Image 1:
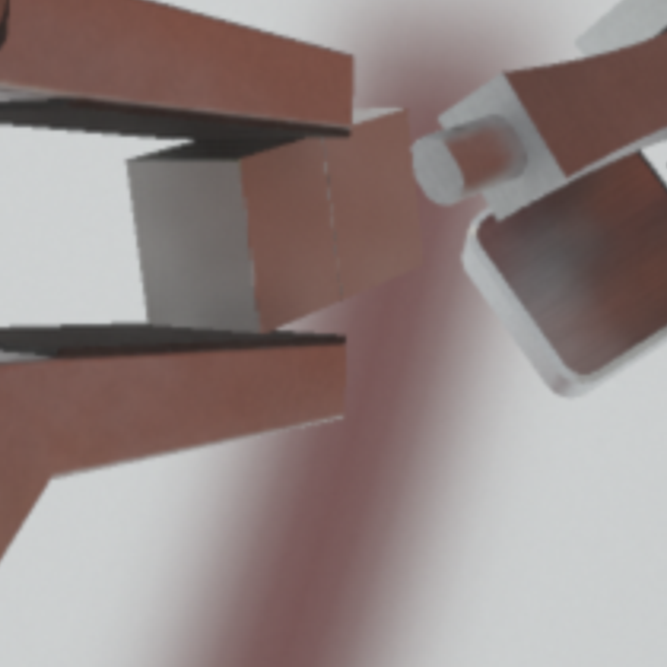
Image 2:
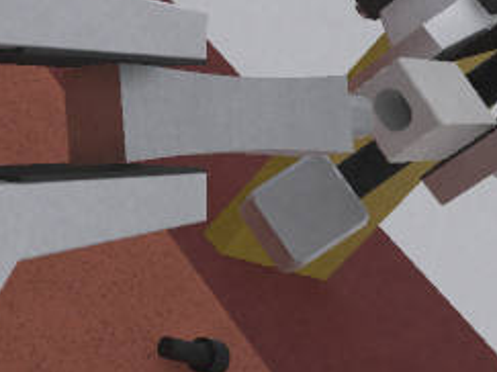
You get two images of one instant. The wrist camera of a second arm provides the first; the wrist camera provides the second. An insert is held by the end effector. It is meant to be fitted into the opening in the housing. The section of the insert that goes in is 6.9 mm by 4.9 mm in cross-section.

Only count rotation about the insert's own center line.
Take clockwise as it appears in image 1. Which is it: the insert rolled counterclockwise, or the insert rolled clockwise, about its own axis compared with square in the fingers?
Clockwise
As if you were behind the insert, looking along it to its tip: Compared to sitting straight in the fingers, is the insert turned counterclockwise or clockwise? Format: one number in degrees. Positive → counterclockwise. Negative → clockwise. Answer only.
6
